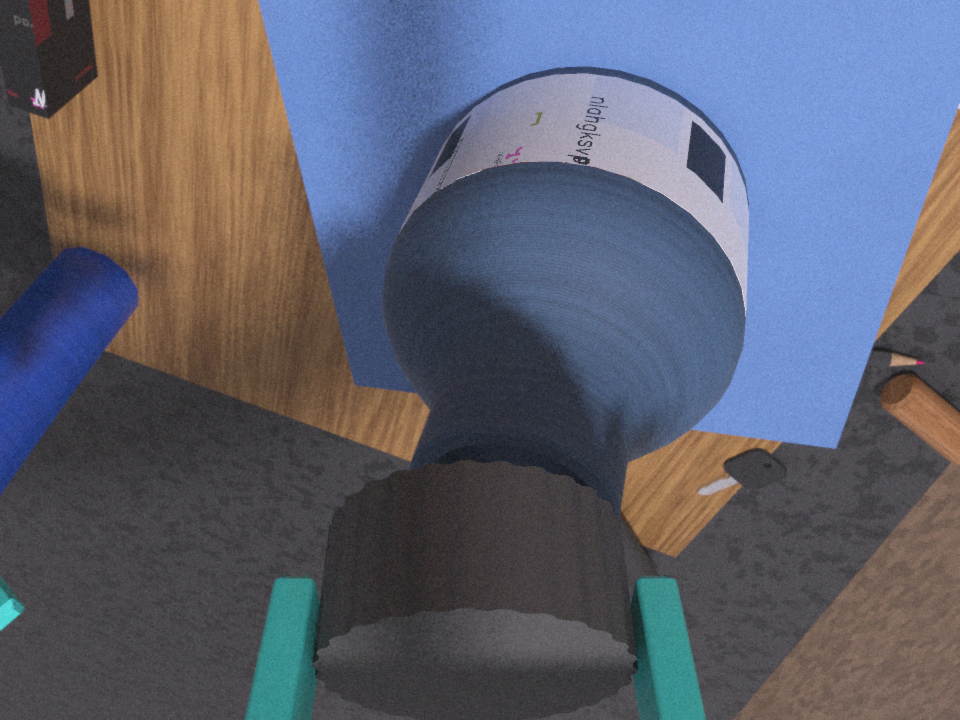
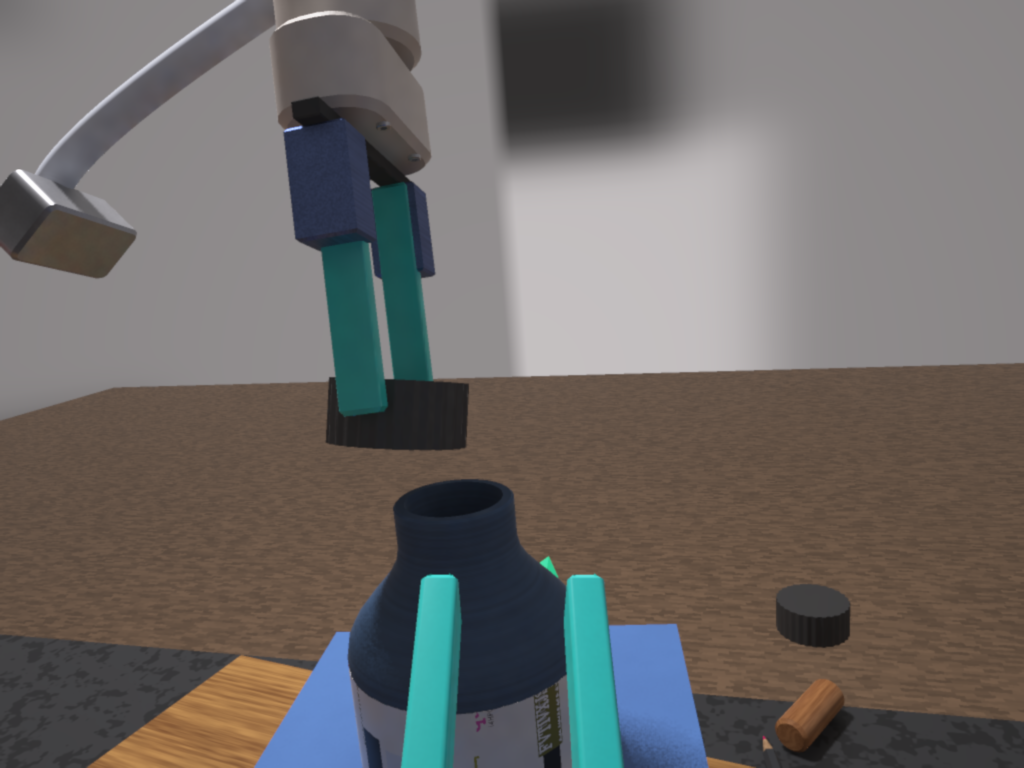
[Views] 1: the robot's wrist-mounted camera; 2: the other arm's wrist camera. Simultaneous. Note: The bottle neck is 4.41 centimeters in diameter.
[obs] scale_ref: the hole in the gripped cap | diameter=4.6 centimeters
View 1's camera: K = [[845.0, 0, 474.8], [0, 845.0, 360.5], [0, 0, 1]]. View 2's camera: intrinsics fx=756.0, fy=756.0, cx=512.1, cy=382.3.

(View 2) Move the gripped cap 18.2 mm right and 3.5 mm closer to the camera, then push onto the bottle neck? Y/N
No. Swing the gripped cap's back end 9° left and 12° closer to the camera, pivoting on its leading end. Then make that move, and slide it straight on.
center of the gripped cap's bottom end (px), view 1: [475, 539]
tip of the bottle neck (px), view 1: [511, 501]
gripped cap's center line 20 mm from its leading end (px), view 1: [475, 654]
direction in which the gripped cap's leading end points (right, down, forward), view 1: [0.00, -0.77, 0.63]
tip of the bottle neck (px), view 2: [453, 498]
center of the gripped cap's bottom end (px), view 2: [396, 444]
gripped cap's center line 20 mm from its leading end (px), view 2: [399, 389]
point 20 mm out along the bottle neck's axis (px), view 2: [448, 445]
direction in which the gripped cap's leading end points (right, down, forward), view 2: [-0.05, 1.00, -0.02]
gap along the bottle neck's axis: 21.6 mm
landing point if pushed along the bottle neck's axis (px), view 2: [403, 501]
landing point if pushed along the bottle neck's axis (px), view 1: [502, 443]
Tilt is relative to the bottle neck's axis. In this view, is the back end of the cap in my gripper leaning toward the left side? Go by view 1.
No
